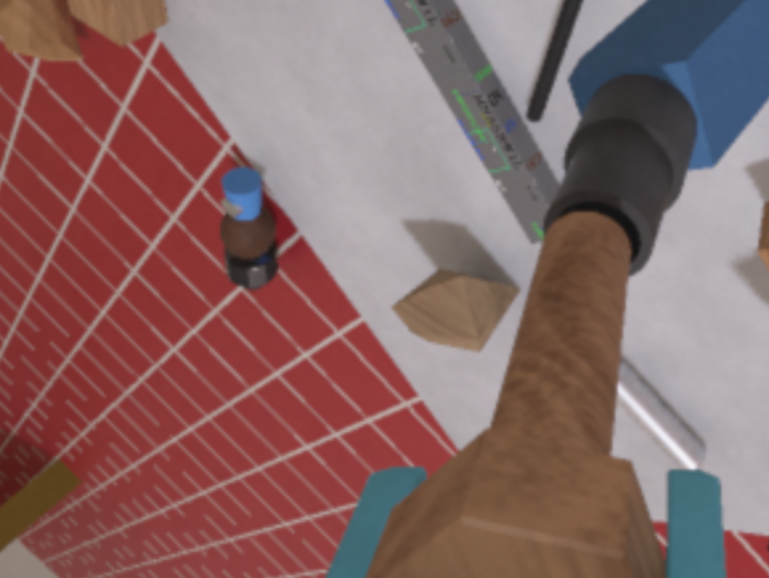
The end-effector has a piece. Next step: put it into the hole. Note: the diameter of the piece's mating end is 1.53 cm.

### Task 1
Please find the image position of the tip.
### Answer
(586, 251)

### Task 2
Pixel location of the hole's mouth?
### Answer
(597, 237)

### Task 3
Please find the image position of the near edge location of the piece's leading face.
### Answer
(599, 214)

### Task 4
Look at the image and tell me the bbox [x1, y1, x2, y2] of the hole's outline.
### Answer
[554, 201, 640, 272]

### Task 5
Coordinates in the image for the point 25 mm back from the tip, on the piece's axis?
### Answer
(571, 331)

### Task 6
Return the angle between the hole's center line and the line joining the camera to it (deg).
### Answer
40

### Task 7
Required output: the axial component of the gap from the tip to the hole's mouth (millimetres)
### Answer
3.8

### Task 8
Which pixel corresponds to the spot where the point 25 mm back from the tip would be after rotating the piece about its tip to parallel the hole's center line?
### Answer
(545, 353)

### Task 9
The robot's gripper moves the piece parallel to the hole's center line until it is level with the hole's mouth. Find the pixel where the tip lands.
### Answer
(591, 238)

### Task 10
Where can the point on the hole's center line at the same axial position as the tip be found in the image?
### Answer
(592, 250)

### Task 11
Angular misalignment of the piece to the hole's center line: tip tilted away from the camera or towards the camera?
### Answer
Away

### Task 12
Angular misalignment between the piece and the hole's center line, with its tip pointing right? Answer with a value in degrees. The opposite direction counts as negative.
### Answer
-5

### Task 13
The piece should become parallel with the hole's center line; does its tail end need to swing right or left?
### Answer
Left
